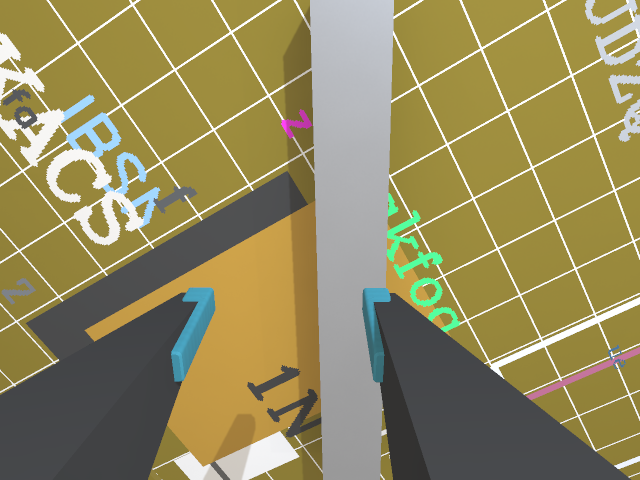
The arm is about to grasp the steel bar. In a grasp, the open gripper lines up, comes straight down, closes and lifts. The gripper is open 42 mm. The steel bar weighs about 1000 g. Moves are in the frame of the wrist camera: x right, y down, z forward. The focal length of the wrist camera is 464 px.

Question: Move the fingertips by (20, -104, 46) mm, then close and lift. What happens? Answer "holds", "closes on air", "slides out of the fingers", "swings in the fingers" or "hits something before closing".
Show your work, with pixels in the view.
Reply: Open fingertips: (295, 14) and (404, 14)
Their height above the table: 8 mm
Way in: clear.
The fingers overlap it by 11 mm from their tips.
Width at the pads: 29 mm
Once gripped, the pads press on it head-on.
Weight: about 1000 g
Center of mass: (350, 275), 109 mm horizontally from the middle of where it's gripped
That's more twist than the pads can resist.
Answer: swings in the fingers

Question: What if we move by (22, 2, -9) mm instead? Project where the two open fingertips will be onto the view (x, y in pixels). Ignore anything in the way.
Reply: (291, 312) and (449, 313)

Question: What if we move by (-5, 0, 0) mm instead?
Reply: (198, 299) and (345, 299)

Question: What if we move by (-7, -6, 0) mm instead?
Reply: (192, 277) and (339, 277)
